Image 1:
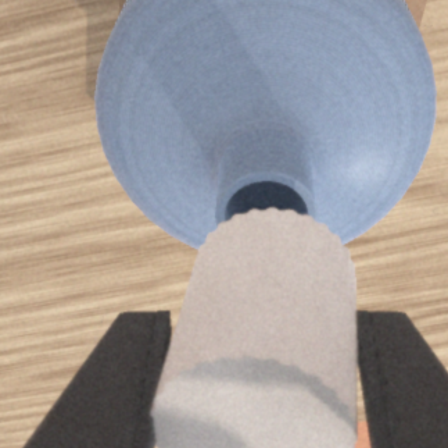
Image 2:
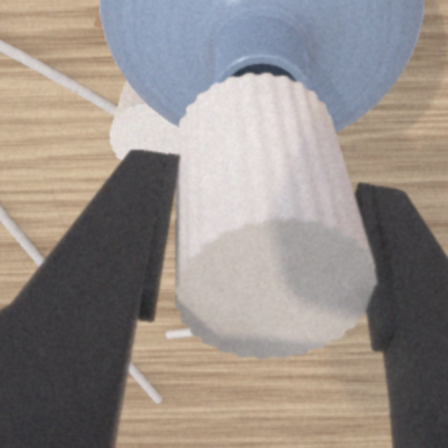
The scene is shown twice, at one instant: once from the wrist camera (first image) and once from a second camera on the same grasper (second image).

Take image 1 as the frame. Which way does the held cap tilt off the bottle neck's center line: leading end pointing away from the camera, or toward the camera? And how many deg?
away, 1°
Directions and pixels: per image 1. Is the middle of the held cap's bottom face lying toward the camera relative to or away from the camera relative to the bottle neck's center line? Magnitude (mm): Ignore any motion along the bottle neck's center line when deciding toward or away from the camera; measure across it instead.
away, 1 mm
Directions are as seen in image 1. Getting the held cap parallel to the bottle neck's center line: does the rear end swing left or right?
right
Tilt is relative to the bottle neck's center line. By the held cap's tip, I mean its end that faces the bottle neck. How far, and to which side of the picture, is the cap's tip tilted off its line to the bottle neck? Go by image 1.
5° to the right
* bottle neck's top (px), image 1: (266, 217)
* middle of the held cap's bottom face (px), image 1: (274, 278)
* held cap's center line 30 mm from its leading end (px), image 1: (252, 434)
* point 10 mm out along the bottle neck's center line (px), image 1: (266, 254)
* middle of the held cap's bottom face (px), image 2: (255, 140)
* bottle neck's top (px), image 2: (261, 99)
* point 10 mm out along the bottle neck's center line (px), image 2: (261, 132)
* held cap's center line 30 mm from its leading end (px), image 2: (276, 293)
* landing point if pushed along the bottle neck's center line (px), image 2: (256, 92)
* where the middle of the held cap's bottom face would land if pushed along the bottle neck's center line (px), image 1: (273, 223)
